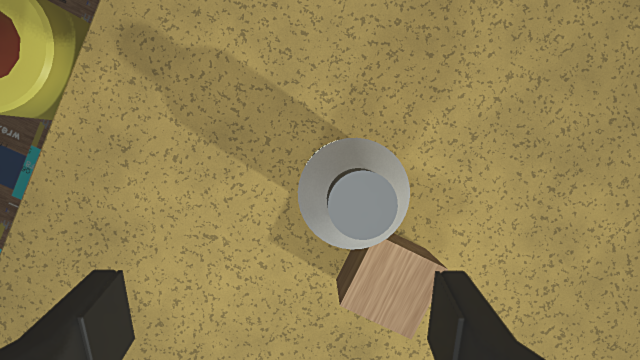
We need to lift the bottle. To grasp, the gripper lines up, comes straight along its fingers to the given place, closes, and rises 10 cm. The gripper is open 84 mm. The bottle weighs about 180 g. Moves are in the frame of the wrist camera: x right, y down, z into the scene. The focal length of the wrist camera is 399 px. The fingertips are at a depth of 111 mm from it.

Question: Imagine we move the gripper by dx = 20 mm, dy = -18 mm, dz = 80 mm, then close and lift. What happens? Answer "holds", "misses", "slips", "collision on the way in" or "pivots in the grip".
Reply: holds

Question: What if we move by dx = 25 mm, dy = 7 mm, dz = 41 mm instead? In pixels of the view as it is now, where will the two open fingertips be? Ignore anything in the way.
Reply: (247, 289) and (467, 290)

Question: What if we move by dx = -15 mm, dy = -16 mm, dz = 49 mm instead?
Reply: (150, 227) and (359, 228)

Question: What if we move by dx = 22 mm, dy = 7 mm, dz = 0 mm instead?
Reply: (208, 329) and (508, 330)

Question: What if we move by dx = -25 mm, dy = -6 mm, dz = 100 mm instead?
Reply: (172, 235) and (331, 235)

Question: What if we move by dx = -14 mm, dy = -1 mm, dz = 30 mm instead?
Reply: (130, 276) and (368, 277)

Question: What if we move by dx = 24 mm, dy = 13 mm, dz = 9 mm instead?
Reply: (222, 338) and (500, 339)

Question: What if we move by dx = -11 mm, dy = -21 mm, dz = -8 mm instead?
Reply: (72, 233) and (398, 235)
